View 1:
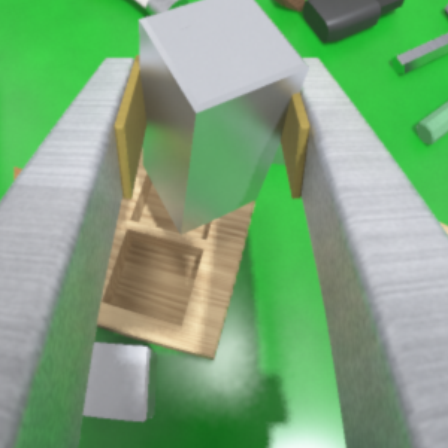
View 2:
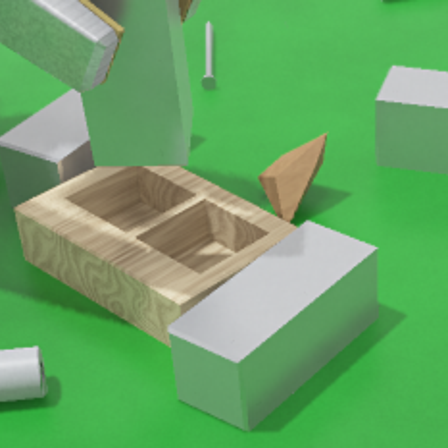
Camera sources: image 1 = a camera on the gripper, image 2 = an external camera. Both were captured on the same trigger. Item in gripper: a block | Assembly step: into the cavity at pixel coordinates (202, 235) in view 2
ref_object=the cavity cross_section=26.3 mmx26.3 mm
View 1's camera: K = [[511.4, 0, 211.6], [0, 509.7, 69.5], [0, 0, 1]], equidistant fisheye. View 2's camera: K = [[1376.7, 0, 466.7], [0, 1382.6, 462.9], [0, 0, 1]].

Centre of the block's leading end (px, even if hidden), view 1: (198, 184)
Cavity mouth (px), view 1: (179, 195)
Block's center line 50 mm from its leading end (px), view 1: (218, 72)
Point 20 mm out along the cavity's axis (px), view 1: (175, 170)
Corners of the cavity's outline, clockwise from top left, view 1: (153, 152), (226, 170), (206, 240), (130, 220)
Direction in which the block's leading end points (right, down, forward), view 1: [-0.10, 0.62, 0.78]
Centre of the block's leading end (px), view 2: (145, 140)
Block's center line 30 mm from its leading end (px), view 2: (128, 37)
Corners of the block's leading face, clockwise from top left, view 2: (107, 116), (190, 115), (185, 165), (99, 166)
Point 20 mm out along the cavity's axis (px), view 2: (195, 171)
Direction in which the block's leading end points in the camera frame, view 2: [-0.04, 0.65, 0.76]
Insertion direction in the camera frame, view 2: [-0.03, 0.73, 0.68]
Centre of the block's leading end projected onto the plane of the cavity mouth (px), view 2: (159, 240)
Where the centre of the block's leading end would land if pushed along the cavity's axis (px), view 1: (201, 219)

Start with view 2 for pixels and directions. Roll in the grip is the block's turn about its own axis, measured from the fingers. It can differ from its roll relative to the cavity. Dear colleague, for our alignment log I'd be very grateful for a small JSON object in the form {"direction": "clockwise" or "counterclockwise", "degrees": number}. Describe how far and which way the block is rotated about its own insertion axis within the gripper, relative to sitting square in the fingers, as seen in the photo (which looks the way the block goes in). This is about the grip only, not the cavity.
{"direction": "counterclockwise", "degrees": 29}

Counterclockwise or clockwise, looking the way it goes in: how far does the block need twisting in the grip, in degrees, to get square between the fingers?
clockwise, 29 degrees

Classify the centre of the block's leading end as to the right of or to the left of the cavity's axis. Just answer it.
Left

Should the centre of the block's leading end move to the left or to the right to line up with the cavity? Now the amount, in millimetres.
Right, 12 mm

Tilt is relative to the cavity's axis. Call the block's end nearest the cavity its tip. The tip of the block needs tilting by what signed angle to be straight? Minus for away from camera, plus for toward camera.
+6°
